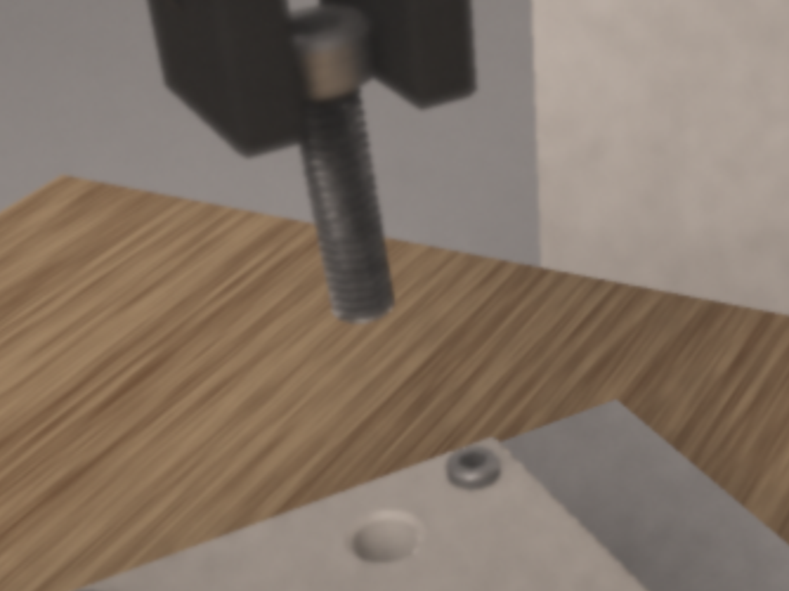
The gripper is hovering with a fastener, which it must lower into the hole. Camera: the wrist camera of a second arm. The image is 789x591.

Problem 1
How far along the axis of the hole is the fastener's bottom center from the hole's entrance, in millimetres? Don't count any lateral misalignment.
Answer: 25.9 mm
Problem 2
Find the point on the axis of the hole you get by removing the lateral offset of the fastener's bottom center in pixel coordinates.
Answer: x=356, y=316
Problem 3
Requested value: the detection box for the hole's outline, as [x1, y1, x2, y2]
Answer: [350, 514, 419, 558]
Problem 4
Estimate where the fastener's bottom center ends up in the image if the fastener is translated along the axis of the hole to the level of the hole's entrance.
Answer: x=392, y=526
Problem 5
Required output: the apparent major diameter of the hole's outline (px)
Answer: 69 px
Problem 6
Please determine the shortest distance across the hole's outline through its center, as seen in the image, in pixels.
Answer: 43 px
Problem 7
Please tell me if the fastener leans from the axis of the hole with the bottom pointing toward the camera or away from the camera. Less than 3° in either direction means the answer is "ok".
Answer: ok
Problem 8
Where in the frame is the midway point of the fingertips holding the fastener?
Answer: x=317, y=91
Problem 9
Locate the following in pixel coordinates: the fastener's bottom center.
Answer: x=363, y=307
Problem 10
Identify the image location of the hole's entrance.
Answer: x=385, y=535
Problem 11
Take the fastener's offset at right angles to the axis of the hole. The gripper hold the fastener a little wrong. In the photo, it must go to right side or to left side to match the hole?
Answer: Left side
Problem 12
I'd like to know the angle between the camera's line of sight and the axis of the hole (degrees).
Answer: 51°
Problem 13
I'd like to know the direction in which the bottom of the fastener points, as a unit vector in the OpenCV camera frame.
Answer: [0.12, 0.77, 0.63]
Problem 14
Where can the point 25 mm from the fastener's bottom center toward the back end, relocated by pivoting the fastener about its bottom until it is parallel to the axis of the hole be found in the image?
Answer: x=328, y=33
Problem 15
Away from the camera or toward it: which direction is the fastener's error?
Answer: Away from the camera.
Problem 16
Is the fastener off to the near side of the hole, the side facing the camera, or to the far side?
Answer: far
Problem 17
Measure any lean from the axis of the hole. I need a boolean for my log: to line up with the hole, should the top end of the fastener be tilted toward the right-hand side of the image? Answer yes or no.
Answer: yes
